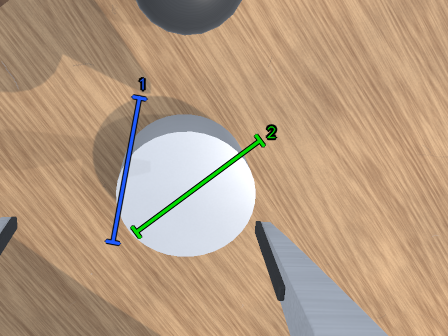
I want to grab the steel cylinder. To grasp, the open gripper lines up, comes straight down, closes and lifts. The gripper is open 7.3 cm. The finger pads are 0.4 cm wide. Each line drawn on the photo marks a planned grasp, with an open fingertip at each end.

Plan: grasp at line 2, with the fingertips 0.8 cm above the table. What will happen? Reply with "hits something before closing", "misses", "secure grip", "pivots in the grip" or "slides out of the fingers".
secure grip
